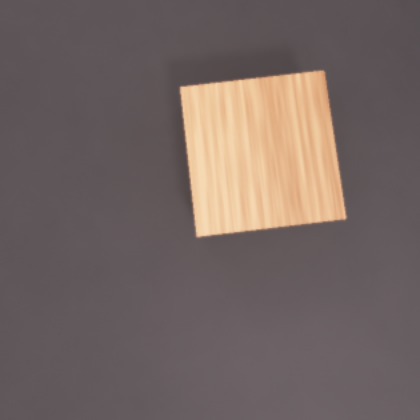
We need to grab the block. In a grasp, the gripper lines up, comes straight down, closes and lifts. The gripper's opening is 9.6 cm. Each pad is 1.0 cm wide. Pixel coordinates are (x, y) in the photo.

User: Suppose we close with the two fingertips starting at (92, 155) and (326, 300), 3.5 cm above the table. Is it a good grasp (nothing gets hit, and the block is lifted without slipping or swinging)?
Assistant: No.
